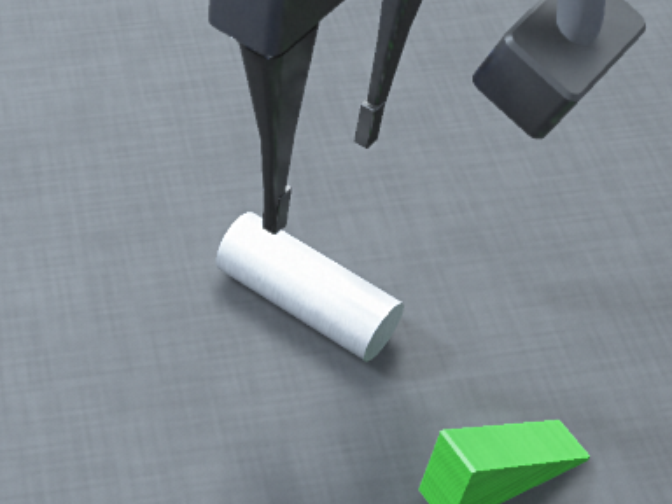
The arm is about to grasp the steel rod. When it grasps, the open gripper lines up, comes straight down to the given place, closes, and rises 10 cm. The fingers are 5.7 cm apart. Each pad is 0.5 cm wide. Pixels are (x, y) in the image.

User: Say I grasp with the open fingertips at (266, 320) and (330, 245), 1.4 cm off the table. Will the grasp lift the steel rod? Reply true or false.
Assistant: true
